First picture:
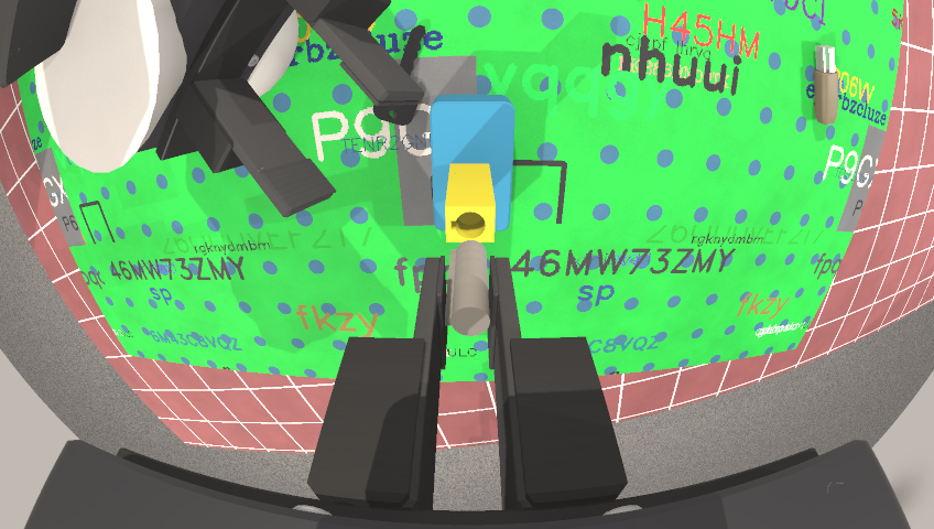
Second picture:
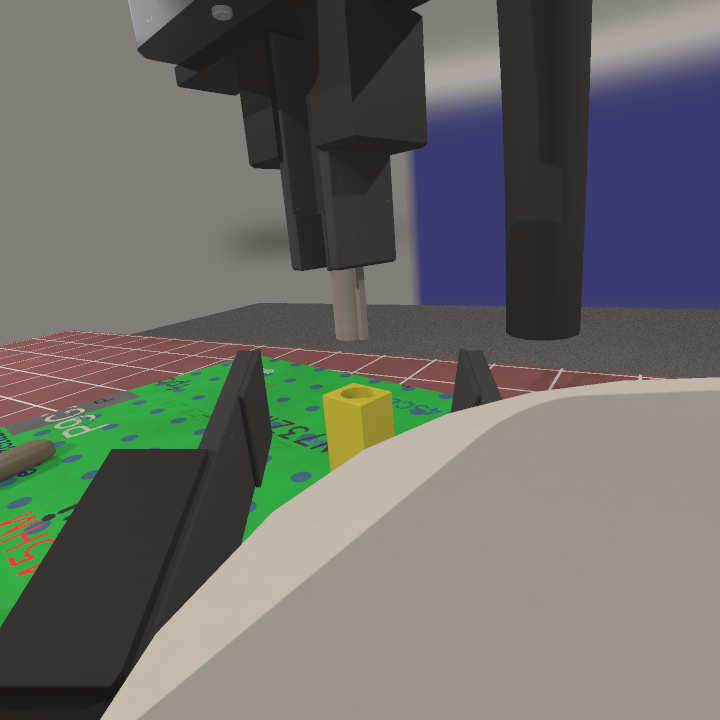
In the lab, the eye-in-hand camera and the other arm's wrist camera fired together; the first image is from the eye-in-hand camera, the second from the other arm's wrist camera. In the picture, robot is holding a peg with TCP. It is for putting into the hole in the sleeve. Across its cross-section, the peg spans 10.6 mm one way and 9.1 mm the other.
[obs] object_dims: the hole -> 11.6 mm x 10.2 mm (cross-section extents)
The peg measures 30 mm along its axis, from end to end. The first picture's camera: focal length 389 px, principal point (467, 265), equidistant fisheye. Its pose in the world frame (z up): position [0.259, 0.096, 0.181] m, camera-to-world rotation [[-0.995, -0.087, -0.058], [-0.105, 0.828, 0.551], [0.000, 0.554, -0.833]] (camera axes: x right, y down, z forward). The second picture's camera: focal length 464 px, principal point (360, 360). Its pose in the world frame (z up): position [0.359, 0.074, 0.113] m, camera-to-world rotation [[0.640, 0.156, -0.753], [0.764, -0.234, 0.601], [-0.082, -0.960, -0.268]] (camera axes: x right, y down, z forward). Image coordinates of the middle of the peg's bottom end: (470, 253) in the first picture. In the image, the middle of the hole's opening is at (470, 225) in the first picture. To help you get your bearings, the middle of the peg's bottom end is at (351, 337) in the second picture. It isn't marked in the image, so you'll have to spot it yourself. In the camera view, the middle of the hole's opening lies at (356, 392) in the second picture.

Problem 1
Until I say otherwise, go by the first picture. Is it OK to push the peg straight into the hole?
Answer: Yes. It's lined up and straight, so slide it straight in.
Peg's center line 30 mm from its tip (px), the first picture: (470, 321)
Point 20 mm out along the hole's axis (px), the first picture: (470, 257)
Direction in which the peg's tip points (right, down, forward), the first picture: [0.01, -0.55, 0.83]
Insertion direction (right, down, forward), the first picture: [0.00, -0.55, 0.83]
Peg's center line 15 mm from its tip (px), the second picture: (347, 286)
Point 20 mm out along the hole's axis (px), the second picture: (351, 329)
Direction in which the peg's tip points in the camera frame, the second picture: [0.07, 0.96, 0.28]
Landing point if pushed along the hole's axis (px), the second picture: (356, 392)
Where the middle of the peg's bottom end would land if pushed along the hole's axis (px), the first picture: (470, 225)
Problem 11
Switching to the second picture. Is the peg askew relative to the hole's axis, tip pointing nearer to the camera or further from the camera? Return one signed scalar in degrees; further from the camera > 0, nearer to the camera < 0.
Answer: 0
